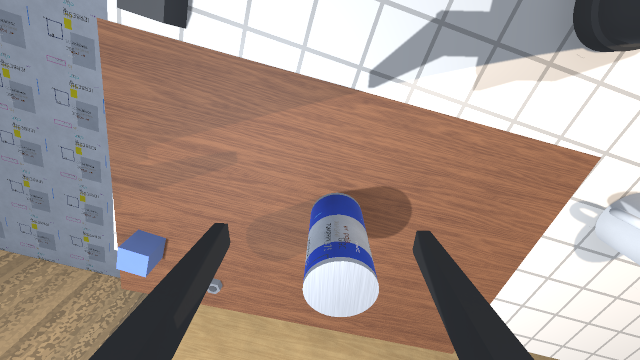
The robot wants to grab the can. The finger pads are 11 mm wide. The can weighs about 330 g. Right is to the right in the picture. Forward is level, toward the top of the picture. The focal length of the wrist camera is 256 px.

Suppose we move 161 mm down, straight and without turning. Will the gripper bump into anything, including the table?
No.

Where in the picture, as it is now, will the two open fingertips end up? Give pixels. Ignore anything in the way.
[286, 134] and [363, 137]

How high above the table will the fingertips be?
38 mm

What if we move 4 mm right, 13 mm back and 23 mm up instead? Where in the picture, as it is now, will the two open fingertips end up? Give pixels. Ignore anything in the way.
[222, 303] and [441, 312]
